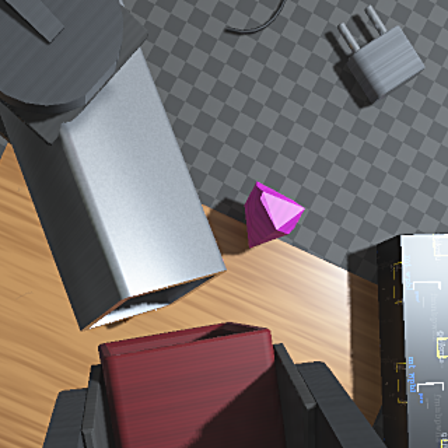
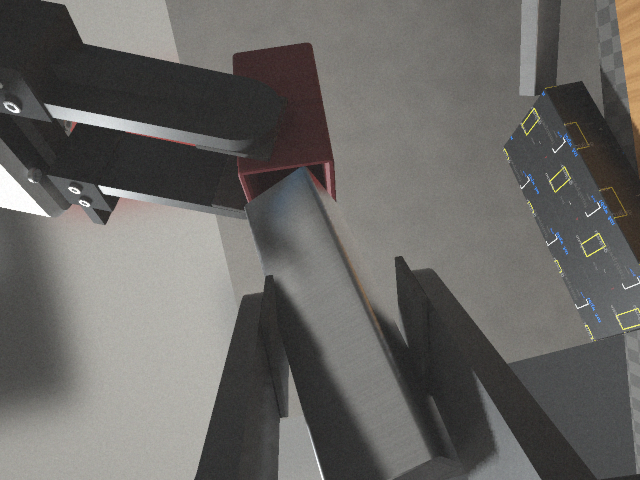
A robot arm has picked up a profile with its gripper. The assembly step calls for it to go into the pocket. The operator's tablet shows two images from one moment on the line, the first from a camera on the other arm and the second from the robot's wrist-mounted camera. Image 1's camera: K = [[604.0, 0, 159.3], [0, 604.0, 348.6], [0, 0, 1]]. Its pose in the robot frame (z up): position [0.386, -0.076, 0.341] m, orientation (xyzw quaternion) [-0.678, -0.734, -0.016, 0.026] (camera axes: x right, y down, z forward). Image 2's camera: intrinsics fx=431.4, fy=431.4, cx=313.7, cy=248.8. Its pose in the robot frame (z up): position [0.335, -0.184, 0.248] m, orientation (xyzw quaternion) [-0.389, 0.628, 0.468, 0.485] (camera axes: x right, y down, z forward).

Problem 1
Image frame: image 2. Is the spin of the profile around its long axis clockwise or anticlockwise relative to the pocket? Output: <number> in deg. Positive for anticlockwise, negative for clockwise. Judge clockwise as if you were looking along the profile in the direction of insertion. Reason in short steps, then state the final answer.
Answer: Across its tip, its midline runs from [263, 225] to [323, 186]
Matched to the pocket, that would run from [257, 217] to [327, 196]
So it's rolled about 23° anticlockwise
So: 23

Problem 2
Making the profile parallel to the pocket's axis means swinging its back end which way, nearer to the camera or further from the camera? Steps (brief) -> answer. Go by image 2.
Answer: If it were straight, the profile would be seen about 55° from end-on
It's seen about 45° from end-on
Its back end leans 55 - 45 = 10° nearer to the camera, so its tip points further from the camera
So: further

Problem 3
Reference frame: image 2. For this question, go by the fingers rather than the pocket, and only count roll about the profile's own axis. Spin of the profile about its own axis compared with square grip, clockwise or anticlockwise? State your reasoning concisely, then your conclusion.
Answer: Across its tip, its midline runs from [263, 225] to [323, 186]
Square in the fingers, that would run from [257, 216] to [327, 196]
So it's rolled about 24° anticlockwise
So: anticlockwise

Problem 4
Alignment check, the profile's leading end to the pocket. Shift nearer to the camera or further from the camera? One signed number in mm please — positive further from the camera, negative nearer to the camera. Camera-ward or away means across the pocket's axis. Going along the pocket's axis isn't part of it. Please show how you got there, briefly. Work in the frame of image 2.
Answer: Image 2: tip at [292, 206], pocket at [291, 194]
Image 1: tip at [151, 302], pocket at [175, 337]
Let g be the gap along the axis, d the offset away from image 2's camera, and s the offset to the right in image 2
s ≈ -0.1 mm
In image 2 it looks 3.4 mm out along the axis: 0.81 g + 0.59 d = 3.4
In image 1 it looks -3.0 mm across the axis (right is positive): 1.0 d - 0.1 s = -3.0
Solving: g = 6.4 mm, d = -3.0 mm
So: 3.0

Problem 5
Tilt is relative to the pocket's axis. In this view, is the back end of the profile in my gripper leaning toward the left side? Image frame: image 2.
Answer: No

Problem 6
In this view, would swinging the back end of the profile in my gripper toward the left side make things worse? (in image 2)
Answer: No
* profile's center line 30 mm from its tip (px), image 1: [89, 137]
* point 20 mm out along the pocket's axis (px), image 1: [156, 216]
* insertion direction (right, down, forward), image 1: [0.16, 0.98, 0.11]
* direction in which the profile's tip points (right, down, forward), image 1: [0.35, 0.93, -0.06]
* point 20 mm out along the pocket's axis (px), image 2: [298, 255]
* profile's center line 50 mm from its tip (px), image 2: [357, 370]
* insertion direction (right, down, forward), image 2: [-0.12, -0.87, 0.48]
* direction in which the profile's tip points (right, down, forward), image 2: [-0.29, -0.73, 0.62]
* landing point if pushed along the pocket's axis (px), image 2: [290, 187]
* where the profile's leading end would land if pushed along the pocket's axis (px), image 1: [157, 340]
